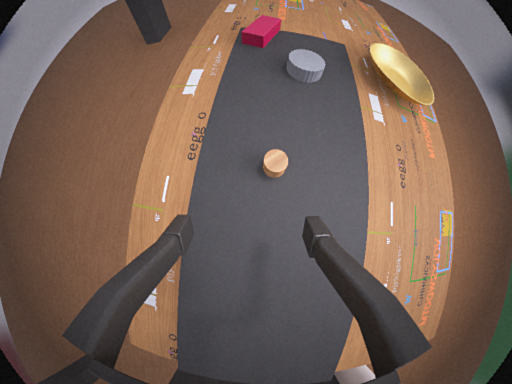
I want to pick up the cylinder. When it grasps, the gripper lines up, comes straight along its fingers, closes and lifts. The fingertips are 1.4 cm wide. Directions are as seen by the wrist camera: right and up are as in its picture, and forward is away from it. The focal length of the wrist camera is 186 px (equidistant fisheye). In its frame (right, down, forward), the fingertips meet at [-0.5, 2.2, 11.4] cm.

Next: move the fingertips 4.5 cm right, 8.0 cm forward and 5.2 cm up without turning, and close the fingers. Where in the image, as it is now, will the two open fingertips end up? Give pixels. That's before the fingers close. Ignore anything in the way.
[259, 163] and [324, 165]

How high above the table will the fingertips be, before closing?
1.2 cm

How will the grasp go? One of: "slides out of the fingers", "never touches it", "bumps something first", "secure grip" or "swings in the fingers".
secure grip

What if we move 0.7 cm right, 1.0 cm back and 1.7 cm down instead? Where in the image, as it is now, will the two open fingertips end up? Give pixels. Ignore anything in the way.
[200, 255] and [317, 255]

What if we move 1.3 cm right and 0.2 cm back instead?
[210, 226] and [322, 226]
